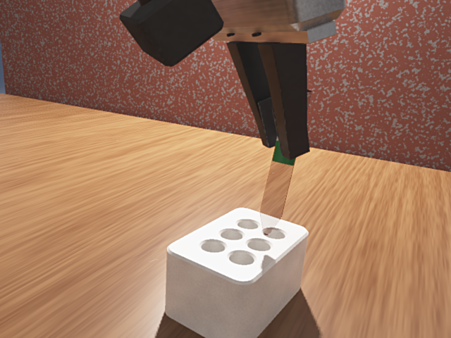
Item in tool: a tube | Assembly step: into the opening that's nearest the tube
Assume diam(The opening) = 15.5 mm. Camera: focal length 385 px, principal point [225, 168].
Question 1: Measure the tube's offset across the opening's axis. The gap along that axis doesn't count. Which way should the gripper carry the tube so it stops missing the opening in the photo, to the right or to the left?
It should carry it to the left.
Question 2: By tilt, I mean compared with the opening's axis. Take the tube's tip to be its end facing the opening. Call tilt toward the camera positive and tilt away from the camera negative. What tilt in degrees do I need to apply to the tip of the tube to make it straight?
-13°
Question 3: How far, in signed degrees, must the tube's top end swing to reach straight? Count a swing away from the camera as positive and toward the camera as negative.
-13°
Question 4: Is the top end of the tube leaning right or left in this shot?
Right.
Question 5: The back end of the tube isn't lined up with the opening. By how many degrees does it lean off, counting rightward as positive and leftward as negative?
+7°
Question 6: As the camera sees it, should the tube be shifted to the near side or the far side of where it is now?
the far side
